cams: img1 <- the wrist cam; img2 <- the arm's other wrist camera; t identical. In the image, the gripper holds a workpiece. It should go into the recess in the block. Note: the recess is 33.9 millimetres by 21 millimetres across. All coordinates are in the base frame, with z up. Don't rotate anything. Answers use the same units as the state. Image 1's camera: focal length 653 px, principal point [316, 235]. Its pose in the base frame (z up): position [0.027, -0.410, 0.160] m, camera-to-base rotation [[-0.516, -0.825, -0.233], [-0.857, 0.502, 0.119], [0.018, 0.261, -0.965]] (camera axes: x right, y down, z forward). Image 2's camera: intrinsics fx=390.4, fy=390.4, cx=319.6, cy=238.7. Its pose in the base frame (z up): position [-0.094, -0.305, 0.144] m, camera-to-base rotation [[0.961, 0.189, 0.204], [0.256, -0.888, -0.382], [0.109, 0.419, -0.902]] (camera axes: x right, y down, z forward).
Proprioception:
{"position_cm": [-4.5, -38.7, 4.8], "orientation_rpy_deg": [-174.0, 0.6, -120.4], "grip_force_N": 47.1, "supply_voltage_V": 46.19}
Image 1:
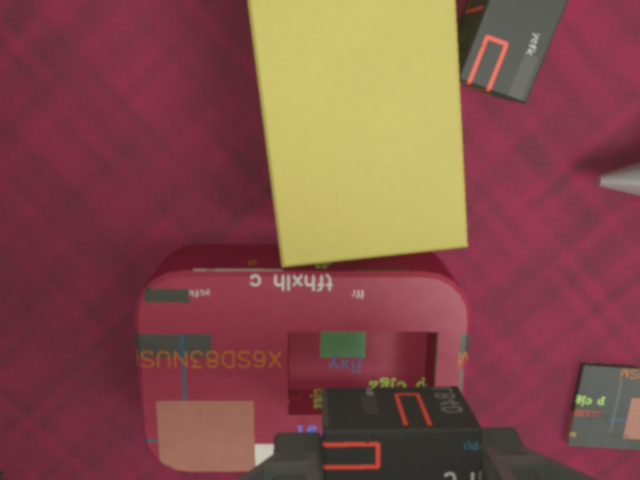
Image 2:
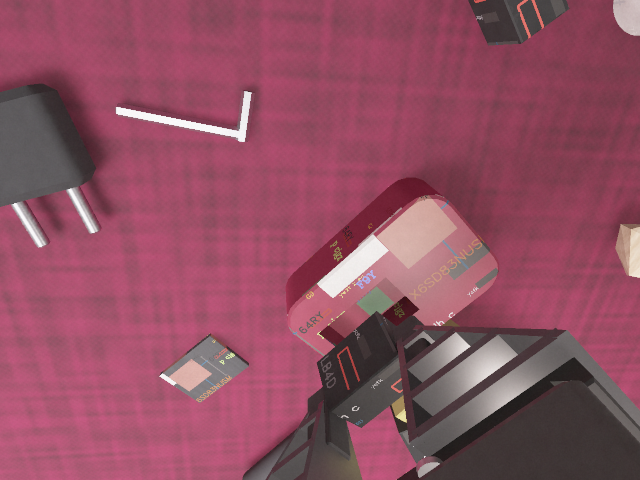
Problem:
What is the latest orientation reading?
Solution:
[-174.0, 0.6, -120.4]
